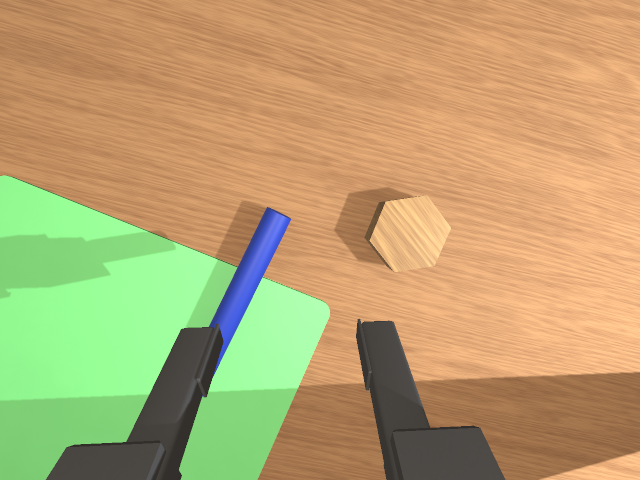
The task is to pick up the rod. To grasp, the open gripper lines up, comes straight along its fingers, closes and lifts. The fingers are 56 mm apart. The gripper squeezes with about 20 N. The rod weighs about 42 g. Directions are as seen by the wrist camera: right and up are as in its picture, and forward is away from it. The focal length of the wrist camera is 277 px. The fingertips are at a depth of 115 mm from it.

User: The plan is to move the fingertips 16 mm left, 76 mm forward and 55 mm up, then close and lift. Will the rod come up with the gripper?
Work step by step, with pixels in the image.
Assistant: Open fingertips: (237, 215) and (318, 213)
Their height above the table: 21 mm
Way in: clear.
The fingers overlap it by 1 mm from their tips.
They meet a corner or a slope.
That's too steep for friction to hold.
Answer: No.
